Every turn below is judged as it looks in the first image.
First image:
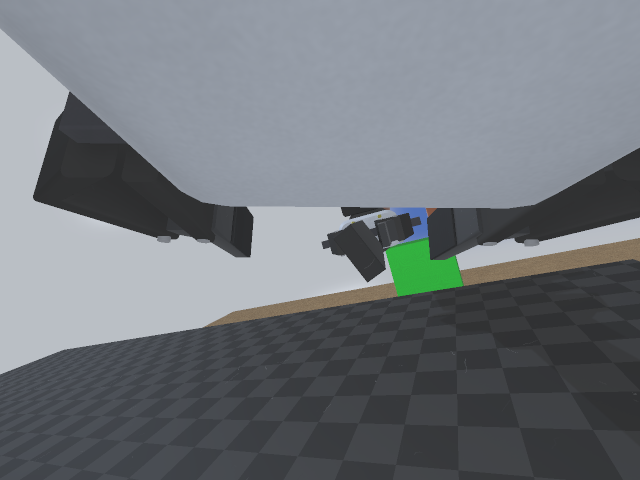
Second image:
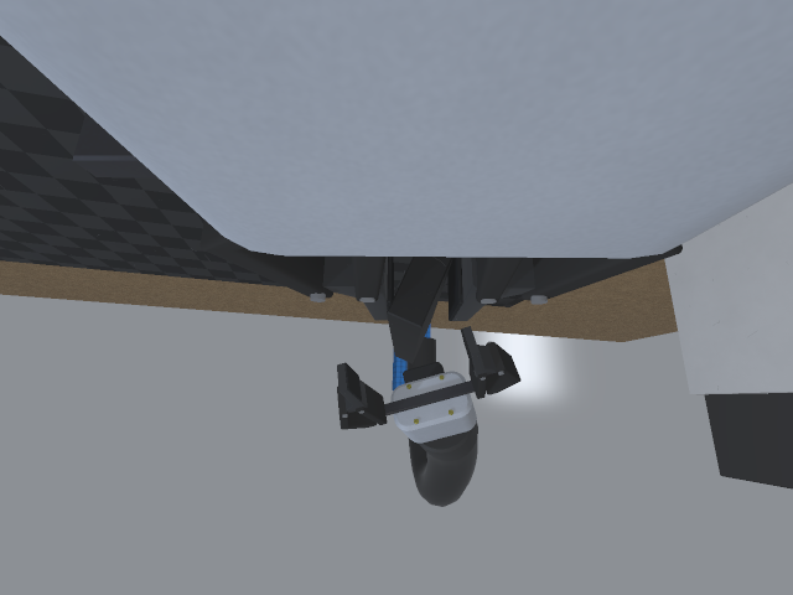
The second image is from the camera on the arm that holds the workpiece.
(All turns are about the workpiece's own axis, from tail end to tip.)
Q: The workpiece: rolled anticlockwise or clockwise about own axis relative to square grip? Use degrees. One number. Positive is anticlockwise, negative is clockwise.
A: 24
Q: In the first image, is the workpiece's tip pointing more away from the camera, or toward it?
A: Toward
